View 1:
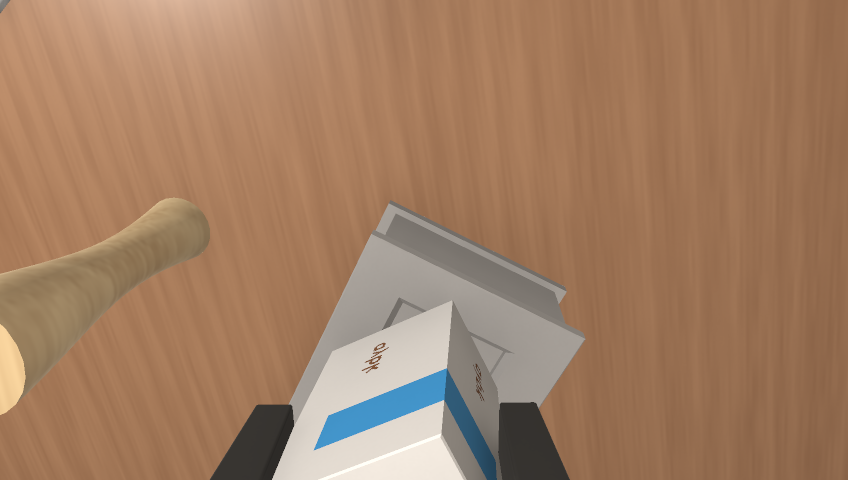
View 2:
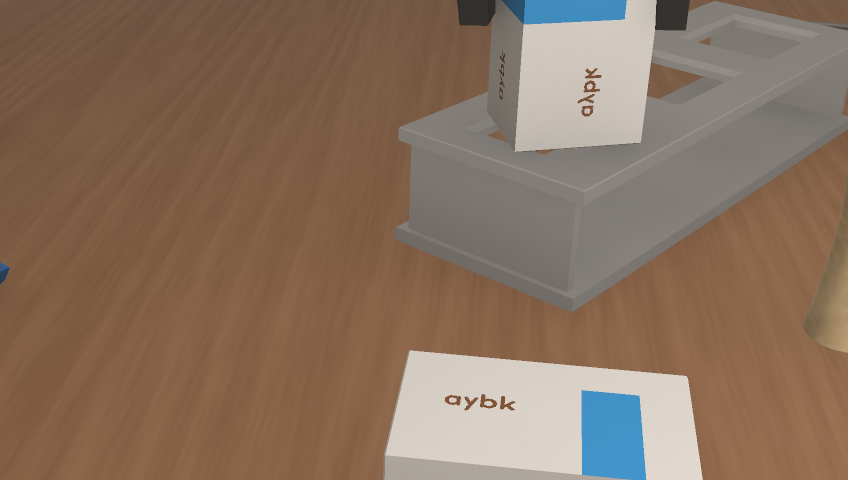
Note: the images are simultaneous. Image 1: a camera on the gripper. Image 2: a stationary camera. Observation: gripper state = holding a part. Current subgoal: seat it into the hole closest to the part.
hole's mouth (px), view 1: (422, 386)
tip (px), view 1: (414, 369)
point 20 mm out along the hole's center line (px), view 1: (415, 429)
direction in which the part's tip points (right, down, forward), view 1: [0.08, -0.27, 0.96]
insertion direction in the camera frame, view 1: [0.09, -0.31, 0.95]
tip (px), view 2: (561, 127)
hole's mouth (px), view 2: (557, 124)
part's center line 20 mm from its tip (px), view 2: (567, 64)
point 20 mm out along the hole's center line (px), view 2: (563, 61)
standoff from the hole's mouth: 2 mm
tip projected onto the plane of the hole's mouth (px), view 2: (561, 133)
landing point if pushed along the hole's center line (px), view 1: (415, 366)
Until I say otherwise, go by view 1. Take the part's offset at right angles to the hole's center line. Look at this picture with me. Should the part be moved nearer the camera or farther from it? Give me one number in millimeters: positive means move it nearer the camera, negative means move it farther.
-6 mm
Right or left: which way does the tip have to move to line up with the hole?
right
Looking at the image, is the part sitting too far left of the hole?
Yes
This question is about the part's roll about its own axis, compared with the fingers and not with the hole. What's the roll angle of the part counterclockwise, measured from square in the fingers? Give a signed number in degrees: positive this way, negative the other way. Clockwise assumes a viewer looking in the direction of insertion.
25
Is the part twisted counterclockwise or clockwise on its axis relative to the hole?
clockwise
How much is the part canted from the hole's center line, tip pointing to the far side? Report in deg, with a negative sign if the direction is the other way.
2
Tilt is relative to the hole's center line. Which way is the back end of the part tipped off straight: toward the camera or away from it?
The back end is tipped toward the camera.
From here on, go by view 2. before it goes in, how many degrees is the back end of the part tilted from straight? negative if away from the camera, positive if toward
+2°
